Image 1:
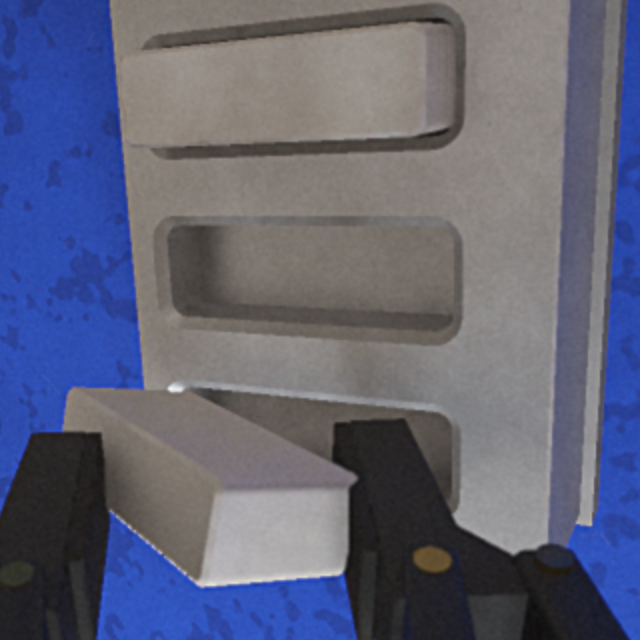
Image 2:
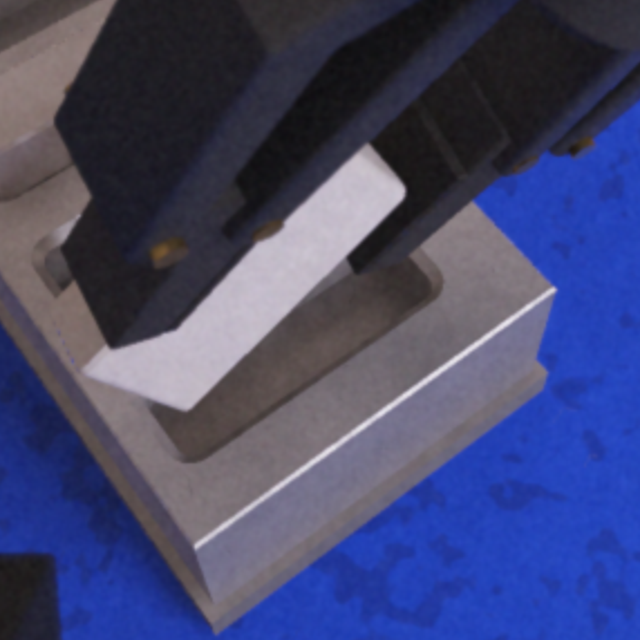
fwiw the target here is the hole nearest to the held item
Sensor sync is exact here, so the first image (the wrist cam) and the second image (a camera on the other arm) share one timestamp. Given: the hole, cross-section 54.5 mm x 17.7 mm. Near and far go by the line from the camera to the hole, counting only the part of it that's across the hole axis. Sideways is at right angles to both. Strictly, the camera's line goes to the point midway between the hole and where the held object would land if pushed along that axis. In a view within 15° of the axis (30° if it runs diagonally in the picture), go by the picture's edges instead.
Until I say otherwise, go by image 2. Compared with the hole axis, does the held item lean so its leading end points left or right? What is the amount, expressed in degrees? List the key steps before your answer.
Leading end at [274, 275]
10 mm back along its center line: [238, 256]
If it were straight, that would be at [271, 245]
The difference has a component of 34.6 px left
At about 6.34 px/mm, that's 34.6 / 6.34 = 5.5 mm
Its tail end leans asin(5.5 / 10) = 33° that way, so its leading end points right
Answer: 33° right

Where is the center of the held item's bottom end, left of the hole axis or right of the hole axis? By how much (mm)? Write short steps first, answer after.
Leading end at [274, 275], hole at [288, 331]
Gap along the axis ≈ 18.3 mm
Pushed straight in, it lands at [280, 324]
Its miss has a component of 7.6 px left
Scale that way ≈ 5.68 px/mm
Offset = 7.6 / 5.68 = 1.3 mm
Answer: 1.3 mm left

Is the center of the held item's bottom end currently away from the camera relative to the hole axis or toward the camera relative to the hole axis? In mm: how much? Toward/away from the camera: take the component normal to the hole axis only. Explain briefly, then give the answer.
Image 2: leading end at [274, 275], hole at [288, 331]
Image 1: leading end at [256, 471], hole at [302, 446]
Let g be the gap along the axis, d the offset away from image 2's camera, and s the offset to the right in image 2
s ≈ -1.3 mm
In image 2 it looks 9.4 mm out along the axis: 0.44 g + 0.9 d + 0.01 s = 9.4
In image 1 it looks 8.7 mm out along the axis: 0.53 g - 0.82 d - 0.24 s = 8.7
Solving: g = 18.2 mm, d = 1.5 mm
Answer: 1.5 mm away

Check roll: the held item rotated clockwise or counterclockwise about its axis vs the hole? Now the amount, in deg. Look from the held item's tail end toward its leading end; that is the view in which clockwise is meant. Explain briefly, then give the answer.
Across its leading end, its midline runs from [169, 380] to [384, 166]
Matched to the hole, that would run from [175, 389] to [376, 159]
So it's rolled about 5° clockwise
Answer: 5° clockwise
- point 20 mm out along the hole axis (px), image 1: [254, 487]
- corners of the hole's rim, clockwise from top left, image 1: [173, 387], [449, 417], [448, 512], [180, 470]
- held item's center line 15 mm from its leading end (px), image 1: [180, 473]
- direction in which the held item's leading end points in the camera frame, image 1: [0.86, 0.04, 0.51]
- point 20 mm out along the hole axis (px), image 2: [283, 278]
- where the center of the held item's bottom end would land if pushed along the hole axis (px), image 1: [300, 436]
